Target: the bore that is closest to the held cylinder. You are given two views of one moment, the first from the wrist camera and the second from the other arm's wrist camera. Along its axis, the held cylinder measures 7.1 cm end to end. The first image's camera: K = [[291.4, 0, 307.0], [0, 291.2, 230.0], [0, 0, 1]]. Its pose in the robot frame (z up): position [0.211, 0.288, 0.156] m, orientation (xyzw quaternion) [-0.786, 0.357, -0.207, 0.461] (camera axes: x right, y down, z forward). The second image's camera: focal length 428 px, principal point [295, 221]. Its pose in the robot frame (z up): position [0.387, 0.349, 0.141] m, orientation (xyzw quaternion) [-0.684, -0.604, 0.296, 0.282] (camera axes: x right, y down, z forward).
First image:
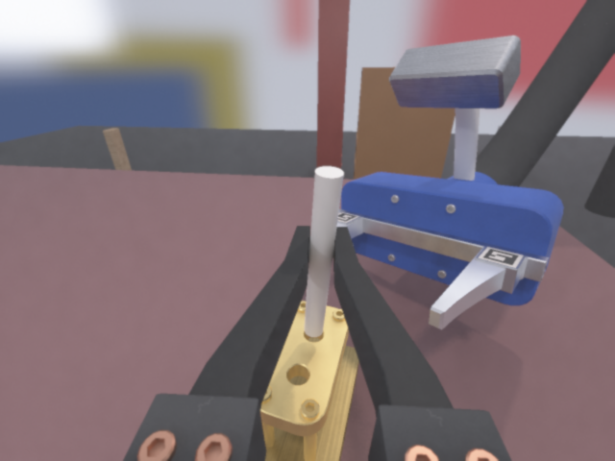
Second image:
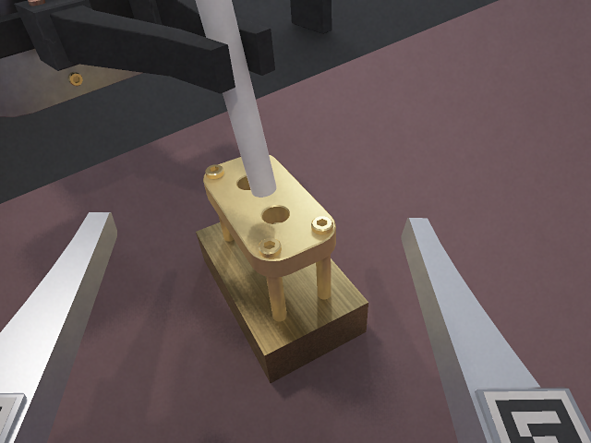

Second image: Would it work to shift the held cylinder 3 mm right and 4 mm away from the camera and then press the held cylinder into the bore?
No. That move goes the wrong way. Tilt the held cylinder's upper end 6° right, pivoting on its leading end. Move the held cylinder 3 mm right and 4 mm toward the camera. Then slide it straight in.
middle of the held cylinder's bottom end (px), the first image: [313, 328]
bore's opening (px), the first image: [313, 333]
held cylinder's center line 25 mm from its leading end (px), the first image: [317, 286]
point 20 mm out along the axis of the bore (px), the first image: [314, 300]
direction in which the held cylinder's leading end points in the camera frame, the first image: [-0.05, 0.82, 0.56]
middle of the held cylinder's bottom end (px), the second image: [264, 189]
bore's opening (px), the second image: [275, 214]
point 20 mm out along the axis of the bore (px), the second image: [269, 162]
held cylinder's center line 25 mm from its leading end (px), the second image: [245, 118]
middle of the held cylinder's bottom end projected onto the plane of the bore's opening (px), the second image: [266, 208]
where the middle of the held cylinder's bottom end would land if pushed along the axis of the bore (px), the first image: [313, 341]
